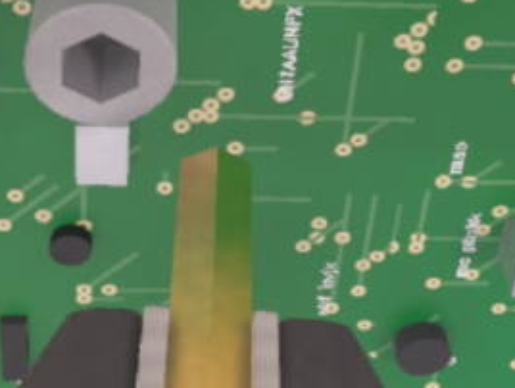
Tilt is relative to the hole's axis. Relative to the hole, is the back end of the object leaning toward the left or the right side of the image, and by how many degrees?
Toward the left side, 3 degrees

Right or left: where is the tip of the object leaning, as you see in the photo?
right

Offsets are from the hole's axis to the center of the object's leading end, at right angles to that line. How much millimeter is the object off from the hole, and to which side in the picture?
10.1 mm to the right

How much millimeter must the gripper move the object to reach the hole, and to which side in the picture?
10.1 mm to the left

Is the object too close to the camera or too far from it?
Too far
